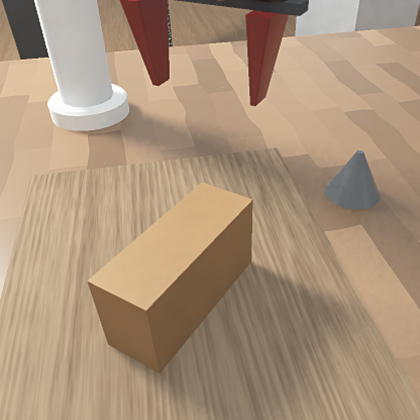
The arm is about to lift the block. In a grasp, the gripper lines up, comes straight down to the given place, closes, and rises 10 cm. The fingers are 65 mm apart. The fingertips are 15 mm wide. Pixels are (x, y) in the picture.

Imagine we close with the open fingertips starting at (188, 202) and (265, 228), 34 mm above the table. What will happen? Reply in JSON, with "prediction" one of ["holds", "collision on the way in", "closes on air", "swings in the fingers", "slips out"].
{"prediction": "holds"}
